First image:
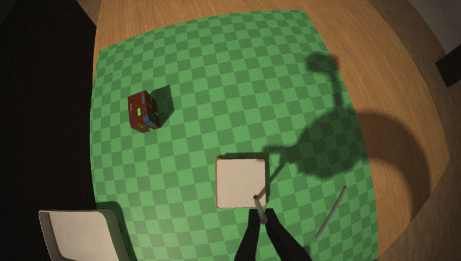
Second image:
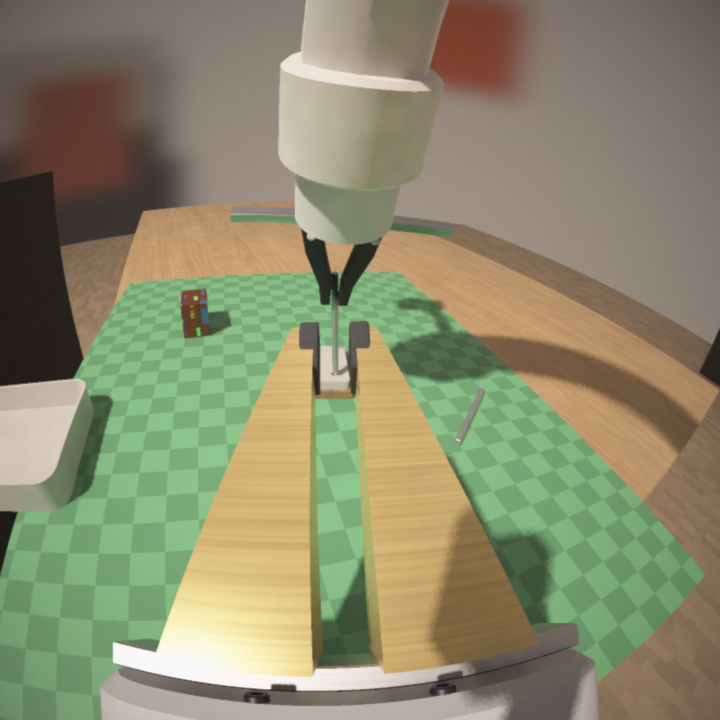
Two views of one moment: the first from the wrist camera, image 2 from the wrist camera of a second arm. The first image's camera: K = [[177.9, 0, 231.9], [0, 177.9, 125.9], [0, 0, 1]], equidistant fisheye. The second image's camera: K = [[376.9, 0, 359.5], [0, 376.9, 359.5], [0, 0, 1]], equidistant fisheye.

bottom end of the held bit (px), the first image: (256, 201)
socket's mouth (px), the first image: (255, 197)
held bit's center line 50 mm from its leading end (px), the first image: (260, 211)
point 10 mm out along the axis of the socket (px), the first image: (257, 198)
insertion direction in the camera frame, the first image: [-0.01, 0.25, 0.97]
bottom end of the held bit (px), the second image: (335, 370)
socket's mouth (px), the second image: (334, 373)
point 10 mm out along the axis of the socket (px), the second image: (335, 362)
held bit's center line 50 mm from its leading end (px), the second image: (335, 312)
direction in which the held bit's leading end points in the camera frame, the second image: [-0.03, 0.85, 0.53]
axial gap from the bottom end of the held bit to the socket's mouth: 5 mm
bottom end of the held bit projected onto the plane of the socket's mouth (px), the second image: (335, 375)
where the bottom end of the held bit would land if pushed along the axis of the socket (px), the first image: (255, 200)
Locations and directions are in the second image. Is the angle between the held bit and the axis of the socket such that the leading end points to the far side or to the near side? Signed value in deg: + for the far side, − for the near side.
1.0
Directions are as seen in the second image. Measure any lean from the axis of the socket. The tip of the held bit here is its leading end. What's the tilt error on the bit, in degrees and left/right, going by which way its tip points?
4.3° right
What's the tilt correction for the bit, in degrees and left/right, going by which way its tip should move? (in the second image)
4.3° left
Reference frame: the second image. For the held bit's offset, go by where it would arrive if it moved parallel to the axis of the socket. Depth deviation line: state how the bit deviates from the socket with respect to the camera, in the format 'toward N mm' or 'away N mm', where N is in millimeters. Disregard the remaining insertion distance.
toward 4 mm
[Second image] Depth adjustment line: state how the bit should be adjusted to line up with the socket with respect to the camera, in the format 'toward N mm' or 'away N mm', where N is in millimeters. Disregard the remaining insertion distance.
away 4 mm
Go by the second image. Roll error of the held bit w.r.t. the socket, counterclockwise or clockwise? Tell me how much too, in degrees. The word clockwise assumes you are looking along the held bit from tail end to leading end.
Unclear from this view: probably between 39.0° clockwise and 10.0° counterclockwise. A closer look or another angle would help.
